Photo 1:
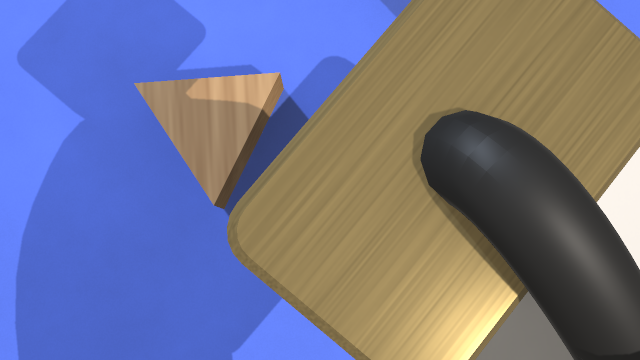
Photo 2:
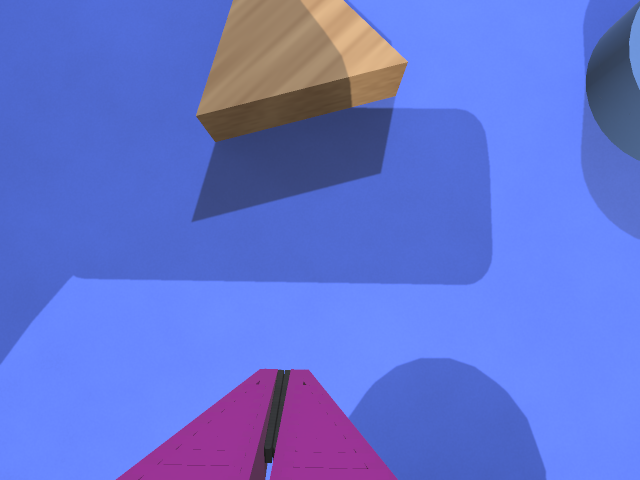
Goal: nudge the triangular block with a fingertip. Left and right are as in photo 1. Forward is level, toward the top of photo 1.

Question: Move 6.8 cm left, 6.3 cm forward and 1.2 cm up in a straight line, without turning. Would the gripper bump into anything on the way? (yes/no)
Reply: no
